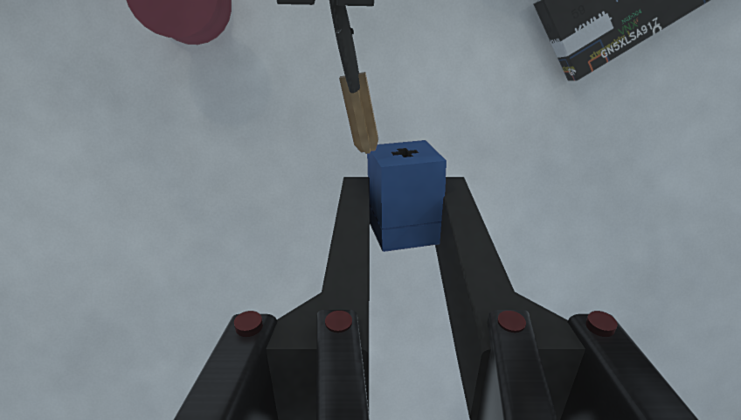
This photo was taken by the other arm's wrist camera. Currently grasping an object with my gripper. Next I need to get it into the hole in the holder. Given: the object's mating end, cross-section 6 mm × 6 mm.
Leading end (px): [368, 150]
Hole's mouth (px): [404, 152]
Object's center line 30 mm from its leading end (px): [341, 21]
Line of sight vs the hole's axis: 70 deg
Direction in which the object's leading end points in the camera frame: [0.19, 0.86, 0.48]
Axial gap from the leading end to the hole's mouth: 2.3 mm
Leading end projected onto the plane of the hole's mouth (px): [368, 159]
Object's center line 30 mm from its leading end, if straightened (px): [365, 18]

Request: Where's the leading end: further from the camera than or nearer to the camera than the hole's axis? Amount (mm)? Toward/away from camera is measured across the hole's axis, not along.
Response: Nearer, 4.8 mm

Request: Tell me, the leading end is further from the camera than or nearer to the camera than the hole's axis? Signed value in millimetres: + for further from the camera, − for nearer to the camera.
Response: -4.8

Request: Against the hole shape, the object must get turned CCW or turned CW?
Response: CCW

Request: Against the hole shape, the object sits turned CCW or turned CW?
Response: CW

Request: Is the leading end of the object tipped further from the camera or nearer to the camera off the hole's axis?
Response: Further

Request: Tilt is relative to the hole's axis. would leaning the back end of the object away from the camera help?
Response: yes
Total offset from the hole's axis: 10.3 mm
